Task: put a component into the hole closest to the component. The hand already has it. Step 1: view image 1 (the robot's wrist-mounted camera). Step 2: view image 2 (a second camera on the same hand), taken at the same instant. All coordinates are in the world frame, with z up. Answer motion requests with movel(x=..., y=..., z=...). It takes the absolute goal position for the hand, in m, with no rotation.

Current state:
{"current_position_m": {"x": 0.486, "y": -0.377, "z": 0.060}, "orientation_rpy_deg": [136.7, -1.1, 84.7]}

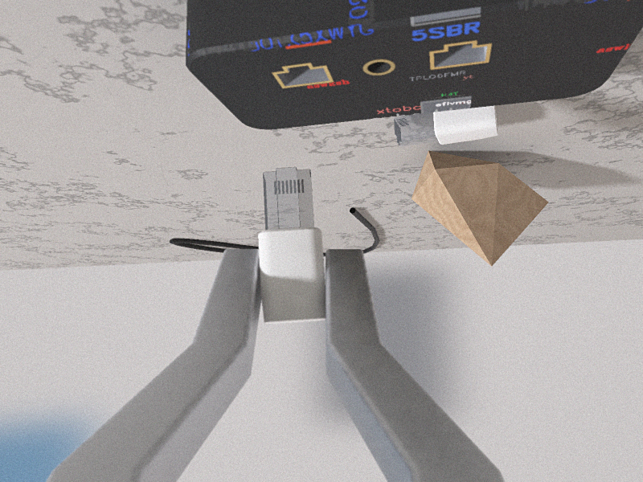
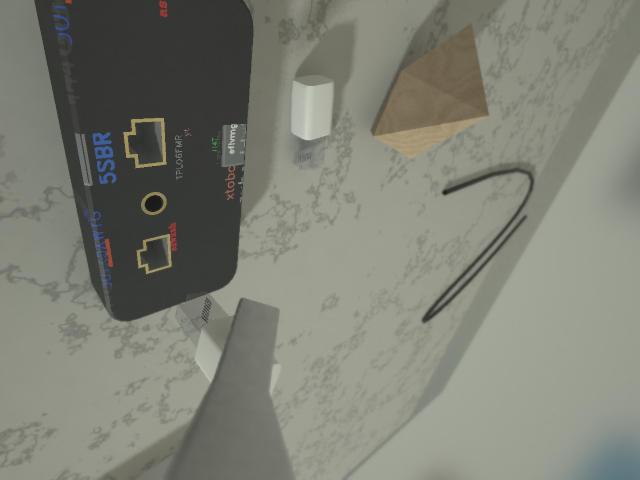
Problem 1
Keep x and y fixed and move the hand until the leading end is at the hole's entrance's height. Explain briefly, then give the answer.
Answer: Now at {"x": 0.486, "y": -0.377, "z": 0.060}
Move by {"x": 0.000, "y": 0.000, "z": -0.025}
x: 0.486 + 0.000 = 0.486
y: -0.377 + 0.000 = -0.377
z: 0.060 - 0.025 = 0.035
Final answer: movel(x=0.486, y=-0.377, z=0.035)
